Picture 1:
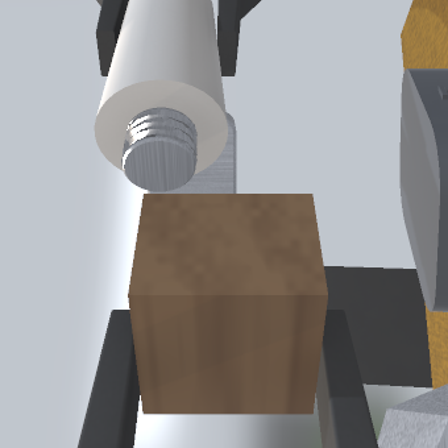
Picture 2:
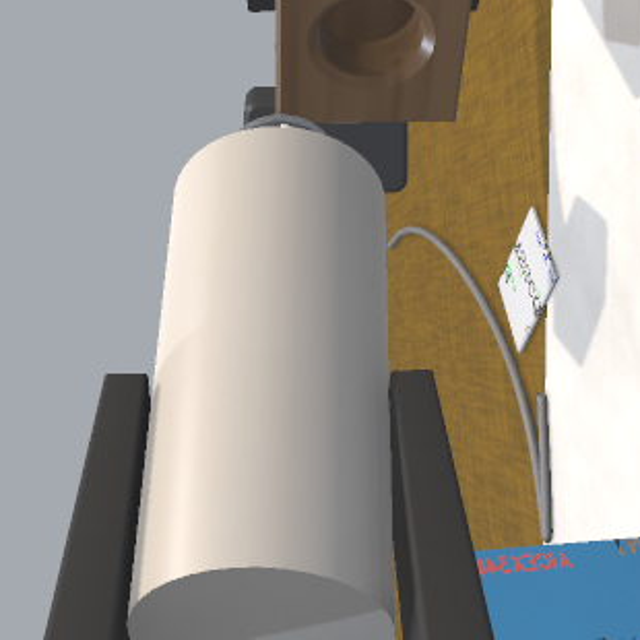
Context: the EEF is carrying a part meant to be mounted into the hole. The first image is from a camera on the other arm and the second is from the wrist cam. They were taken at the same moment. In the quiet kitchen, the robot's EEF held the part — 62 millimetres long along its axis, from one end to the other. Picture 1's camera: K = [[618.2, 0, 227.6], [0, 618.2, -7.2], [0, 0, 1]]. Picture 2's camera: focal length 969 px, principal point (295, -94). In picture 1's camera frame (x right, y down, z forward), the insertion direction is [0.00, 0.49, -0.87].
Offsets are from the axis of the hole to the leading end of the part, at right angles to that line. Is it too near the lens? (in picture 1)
Yes

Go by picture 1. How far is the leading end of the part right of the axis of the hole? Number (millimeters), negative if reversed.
-15

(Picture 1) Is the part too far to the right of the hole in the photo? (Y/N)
N
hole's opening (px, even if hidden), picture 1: (227, 256)
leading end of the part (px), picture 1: (159, 167)
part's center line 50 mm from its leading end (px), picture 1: (169, 34)
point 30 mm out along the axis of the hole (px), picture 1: (227, 146)
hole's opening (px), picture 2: (371, 41)
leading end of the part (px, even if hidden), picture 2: (281, 150)
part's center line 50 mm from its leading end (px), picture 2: (266, 498)
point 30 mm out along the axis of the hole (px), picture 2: (391, 185)
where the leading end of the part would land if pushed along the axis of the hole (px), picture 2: (280, 84)
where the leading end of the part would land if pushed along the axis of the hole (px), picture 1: (151, 224)
